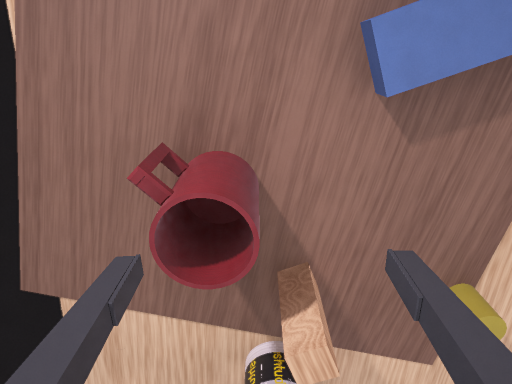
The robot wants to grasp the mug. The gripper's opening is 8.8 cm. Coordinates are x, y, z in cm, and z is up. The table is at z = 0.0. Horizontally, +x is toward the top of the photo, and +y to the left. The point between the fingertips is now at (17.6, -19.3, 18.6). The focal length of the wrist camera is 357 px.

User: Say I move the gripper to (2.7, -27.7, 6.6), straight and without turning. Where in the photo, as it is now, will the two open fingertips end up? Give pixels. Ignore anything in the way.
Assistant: (308, 338) and (415, 336)

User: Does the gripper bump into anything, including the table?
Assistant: Yes

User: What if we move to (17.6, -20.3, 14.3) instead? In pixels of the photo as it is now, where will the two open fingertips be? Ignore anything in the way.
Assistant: (189, 214) and (376, 210)

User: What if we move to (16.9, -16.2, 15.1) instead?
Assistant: (99, 234) and (290, 230)

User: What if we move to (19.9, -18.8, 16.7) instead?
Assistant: (136, 187) and (364, 181)
